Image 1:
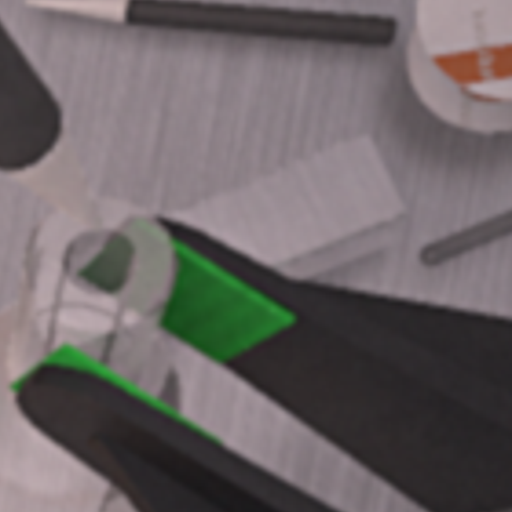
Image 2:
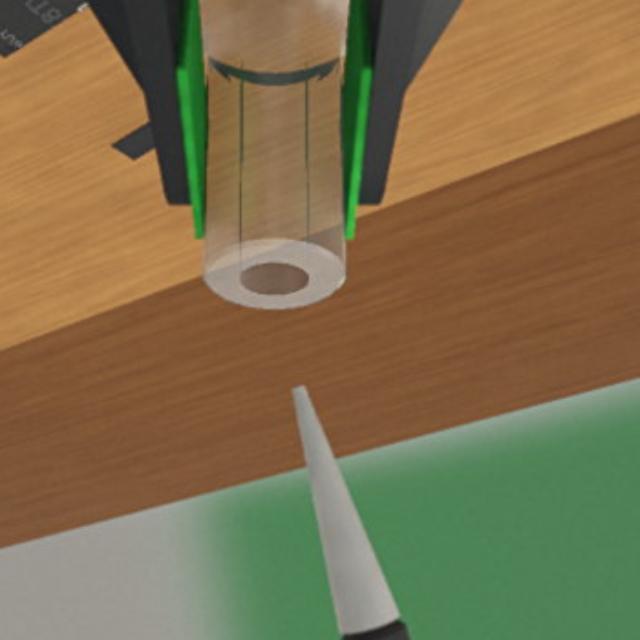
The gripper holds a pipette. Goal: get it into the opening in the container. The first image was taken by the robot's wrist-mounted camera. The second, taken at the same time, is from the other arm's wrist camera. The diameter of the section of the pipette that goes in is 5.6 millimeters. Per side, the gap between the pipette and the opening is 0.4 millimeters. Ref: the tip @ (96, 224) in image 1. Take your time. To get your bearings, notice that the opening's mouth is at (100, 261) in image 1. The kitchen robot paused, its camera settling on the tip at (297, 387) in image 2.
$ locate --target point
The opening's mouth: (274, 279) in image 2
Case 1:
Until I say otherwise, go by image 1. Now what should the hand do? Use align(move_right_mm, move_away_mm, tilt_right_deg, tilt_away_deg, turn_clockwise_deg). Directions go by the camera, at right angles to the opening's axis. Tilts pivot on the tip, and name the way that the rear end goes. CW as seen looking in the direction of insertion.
align(1.1, 1.9, 17, 14, 0)
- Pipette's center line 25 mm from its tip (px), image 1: (9, 117)
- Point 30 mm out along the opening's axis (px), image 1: (150, 71)
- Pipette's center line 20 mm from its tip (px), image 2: (362, 601)
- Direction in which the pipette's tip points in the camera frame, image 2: [-0.29, -0.96, -0.03]
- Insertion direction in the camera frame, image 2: [0.00, -0.98, 0.20]
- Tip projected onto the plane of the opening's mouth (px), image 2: (297, 282)
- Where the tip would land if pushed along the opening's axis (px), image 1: (83, 278)
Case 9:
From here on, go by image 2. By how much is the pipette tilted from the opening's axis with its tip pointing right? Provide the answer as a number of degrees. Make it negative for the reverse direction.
-17
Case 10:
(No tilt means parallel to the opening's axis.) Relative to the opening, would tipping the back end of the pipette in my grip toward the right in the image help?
No
